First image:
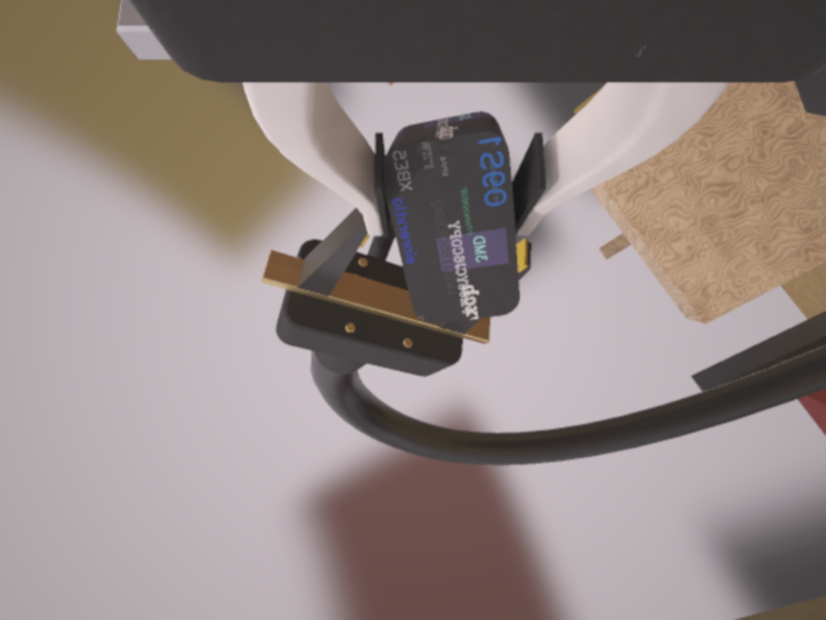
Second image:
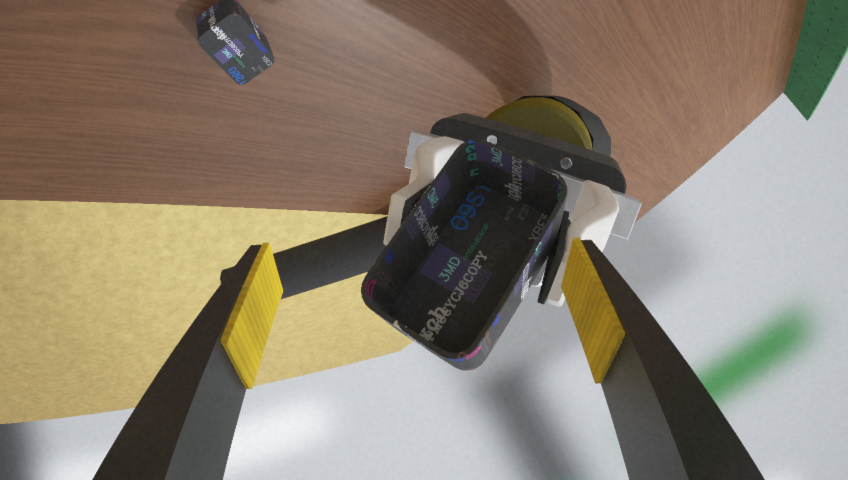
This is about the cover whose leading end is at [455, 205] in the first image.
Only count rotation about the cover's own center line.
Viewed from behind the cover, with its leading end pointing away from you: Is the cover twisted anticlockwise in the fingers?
Yes

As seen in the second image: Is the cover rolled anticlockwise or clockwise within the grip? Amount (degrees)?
Clockwise, 11°

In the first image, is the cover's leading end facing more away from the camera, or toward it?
Away
